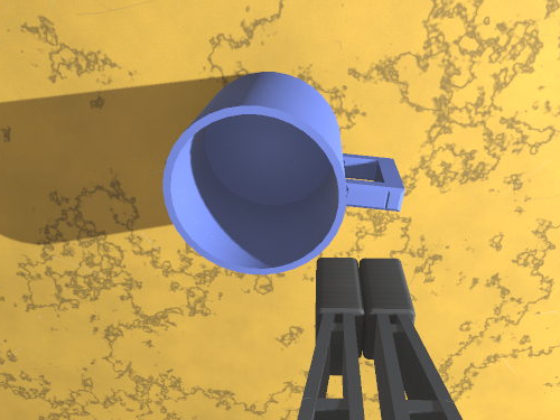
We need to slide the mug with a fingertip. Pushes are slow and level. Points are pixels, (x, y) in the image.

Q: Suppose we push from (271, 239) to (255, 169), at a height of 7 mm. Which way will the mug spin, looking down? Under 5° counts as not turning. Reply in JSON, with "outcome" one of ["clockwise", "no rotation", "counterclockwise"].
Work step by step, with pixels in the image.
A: In the image, it goes mostly up.
The center of mass is at (275, 164). Projected to the push's height, it's at (279, 149).
The push's line passes left of the center of mass.
Pushing up, left of the center of mass, turns it clockwise.
Answer: {"outcome": "clockwise"}
